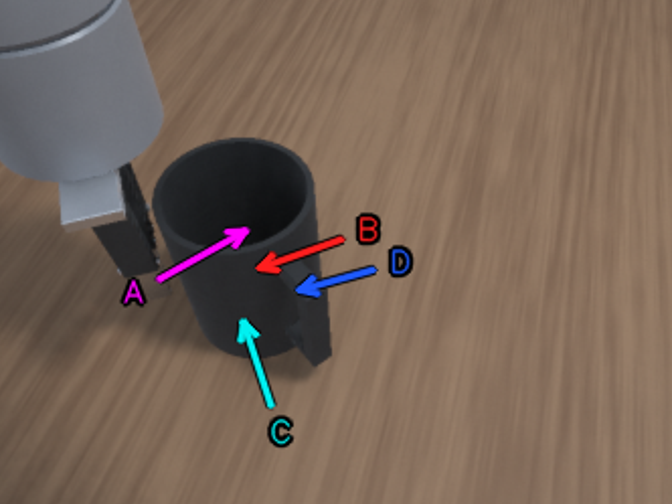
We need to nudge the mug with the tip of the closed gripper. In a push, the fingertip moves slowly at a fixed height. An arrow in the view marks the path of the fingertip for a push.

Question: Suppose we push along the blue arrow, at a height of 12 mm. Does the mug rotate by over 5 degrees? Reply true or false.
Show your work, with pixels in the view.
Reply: The push goes from (373, 269) to (299, 290).
In the view, it goes mostly left.
The center of mass is at (256, 268). Projected to the push's height, it's at (263, 299).
The push's line passes through the center of mass.
Pushing left, through the center of mass, slides it with almost no turn.
Answer: false
